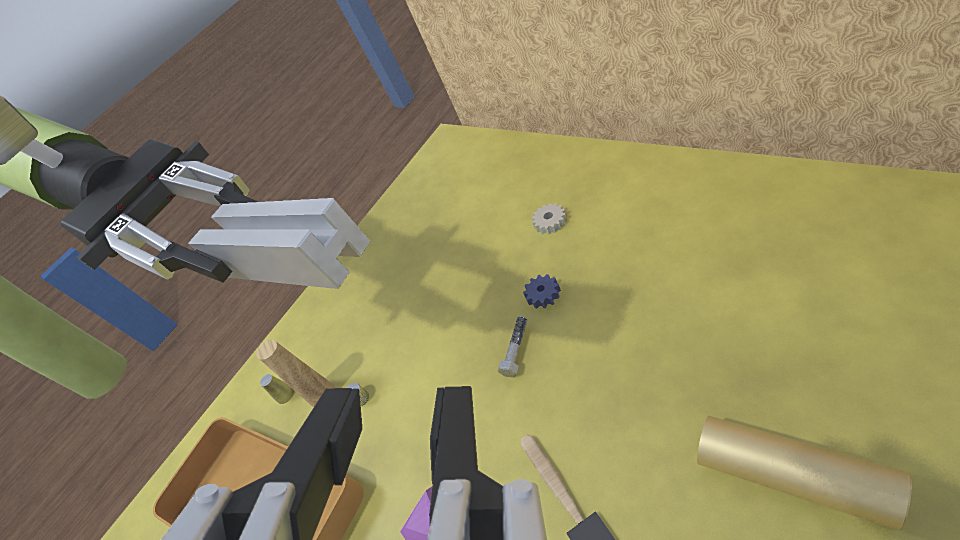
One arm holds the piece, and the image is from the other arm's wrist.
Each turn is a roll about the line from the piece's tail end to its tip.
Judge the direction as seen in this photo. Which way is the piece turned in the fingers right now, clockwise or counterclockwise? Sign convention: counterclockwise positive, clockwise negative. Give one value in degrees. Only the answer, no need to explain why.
-0.1
